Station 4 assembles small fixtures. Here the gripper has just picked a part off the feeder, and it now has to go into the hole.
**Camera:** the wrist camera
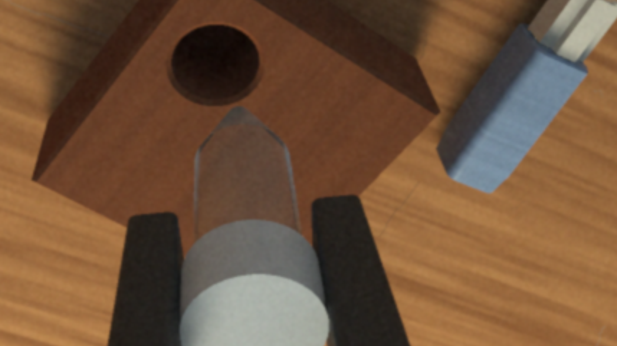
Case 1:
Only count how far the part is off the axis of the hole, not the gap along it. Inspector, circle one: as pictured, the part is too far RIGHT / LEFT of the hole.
Right
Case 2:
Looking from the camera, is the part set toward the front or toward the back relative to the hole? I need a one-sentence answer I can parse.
It is set toward the back.
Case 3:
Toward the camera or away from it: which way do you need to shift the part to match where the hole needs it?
Toward
